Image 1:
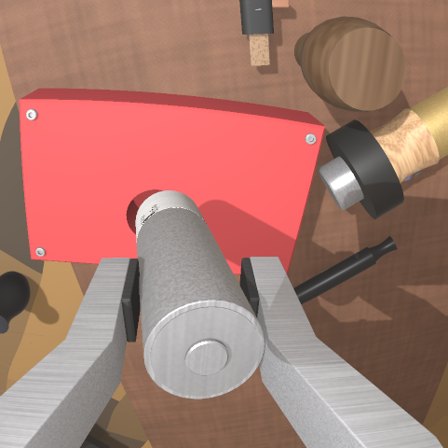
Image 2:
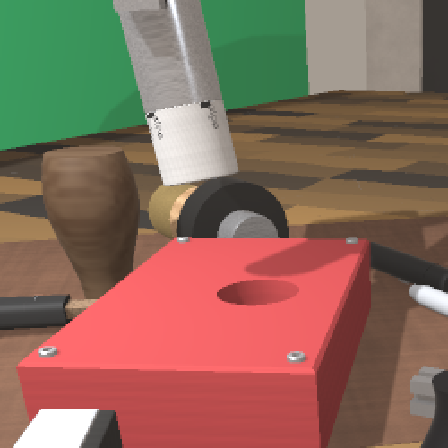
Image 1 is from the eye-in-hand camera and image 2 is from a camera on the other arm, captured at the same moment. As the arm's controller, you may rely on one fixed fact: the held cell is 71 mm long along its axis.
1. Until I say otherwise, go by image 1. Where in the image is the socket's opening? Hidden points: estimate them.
[155, 216]
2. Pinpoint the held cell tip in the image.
[168, 221]
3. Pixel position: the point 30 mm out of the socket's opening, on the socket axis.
[151, 257]
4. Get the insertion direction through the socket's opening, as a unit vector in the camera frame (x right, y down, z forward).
[-0.05, -0.57, 0.82]
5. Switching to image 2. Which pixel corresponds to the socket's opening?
[258, 291]
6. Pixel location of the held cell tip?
[202, 179]
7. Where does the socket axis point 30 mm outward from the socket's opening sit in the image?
[248, 185]
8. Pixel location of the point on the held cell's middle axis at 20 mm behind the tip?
[183, 103]
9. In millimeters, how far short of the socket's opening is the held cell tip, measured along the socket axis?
30.5 mm
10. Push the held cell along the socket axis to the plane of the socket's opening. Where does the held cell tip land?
[214, 286]
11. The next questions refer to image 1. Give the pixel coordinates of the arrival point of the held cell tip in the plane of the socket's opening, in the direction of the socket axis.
[170, 184]
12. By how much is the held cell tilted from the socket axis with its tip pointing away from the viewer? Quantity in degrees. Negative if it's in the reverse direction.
9.8
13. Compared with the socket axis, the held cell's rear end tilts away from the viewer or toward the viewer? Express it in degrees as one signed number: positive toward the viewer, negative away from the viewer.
9.8
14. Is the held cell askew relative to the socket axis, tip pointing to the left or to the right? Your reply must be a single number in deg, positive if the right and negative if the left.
-5.6
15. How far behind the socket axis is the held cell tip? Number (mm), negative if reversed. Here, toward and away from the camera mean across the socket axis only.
-14.3
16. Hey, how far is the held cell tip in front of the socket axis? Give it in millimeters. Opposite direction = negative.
14.3
